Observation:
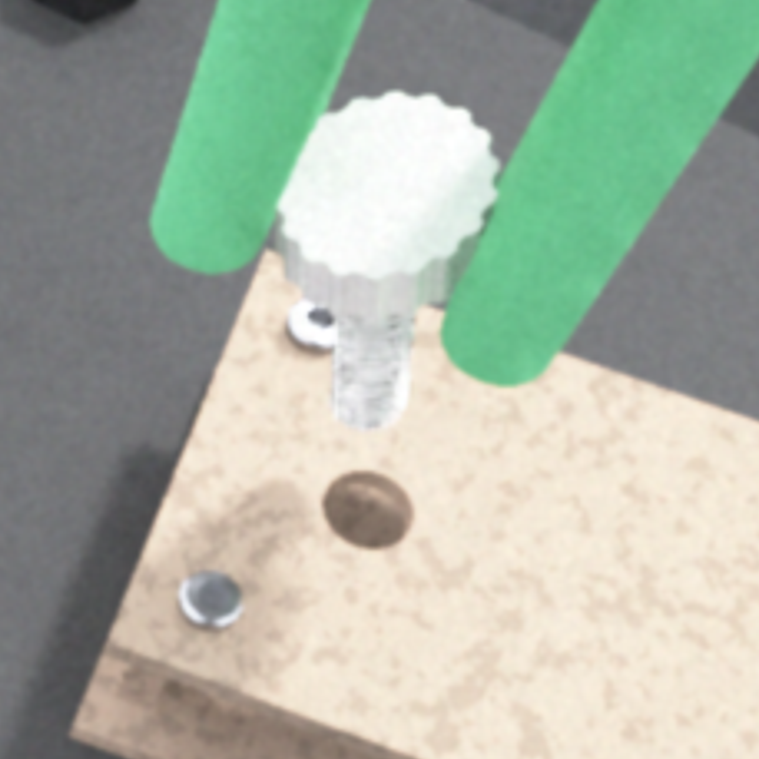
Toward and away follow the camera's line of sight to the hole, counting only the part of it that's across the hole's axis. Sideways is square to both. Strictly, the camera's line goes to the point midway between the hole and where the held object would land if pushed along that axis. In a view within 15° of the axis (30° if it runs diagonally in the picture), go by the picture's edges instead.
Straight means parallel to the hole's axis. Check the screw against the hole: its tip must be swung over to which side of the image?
Left
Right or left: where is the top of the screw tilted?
left
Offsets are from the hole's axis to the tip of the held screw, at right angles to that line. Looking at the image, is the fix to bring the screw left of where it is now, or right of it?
The fix is to bring it right.
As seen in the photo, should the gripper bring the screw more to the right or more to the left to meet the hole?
It should bring it more to the right.
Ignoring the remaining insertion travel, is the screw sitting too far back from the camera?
Yes.
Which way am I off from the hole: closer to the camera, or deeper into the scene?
Deeper into the scene.
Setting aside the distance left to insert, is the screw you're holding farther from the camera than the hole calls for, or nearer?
Farther
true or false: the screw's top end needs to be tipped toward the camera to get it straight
false
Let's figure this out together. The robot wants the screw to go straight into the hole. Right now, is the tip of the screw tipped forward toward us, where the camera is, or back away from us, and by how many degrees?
Back away from us, 12 degrees.
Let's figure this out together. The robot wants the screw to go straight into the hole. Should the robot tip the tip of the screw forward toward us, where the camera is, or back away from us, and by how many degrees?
Forward toward us, 12 degrees.
